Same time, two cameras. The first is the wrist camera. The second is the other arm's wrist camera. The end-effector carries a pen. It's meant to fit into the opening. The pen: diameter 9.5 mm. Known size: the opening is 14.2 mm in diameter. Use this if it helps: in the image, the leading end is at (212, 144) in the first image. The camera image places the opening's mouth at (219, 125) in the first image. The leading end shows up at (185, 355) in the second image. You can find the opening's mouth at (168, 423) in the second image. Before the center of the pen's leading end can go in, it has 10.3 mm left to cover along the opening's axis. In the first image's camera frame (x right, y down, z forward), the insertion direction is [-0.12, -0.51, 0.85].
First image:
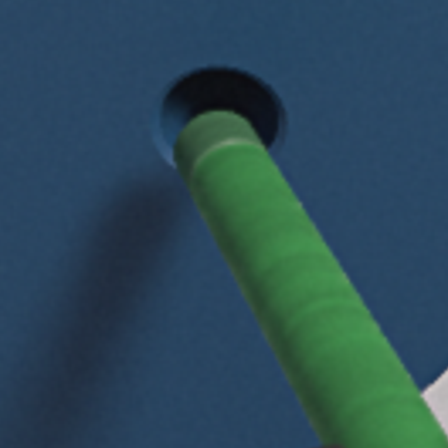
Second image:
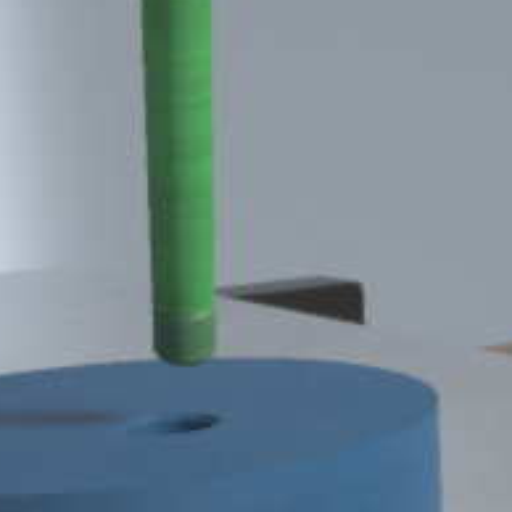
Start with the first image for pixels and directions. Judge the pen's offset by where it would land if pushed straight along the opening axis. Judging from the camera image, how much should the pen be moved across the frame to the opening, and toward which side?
1 mm toward the right
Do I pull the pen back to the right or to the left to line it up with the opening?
right
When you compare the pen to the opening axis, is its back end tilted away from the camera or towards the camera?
towards
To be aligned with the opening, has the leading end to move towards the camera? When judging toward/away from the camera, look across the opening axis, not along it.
no
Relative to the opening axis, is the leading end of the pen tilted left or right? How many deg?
left, 17°
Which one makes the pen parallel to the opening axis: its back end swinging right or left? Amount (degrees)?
left, 17°
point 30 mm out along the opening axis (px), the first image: (209, 271)
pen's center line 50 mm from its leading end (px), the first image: (362, 404)
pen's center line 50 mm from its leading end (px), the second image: (176, 19)
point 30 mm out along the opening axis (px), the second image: (151, 225)
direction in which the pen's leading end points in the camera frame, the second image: [-0.02, 0.85, 0.53]
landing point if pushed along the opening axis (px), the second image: (190, 421)
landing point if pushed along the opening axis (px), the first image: (215, 100)
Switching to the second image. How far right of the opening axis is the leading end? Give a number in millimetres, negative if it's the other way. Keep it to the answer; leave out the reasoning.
+3
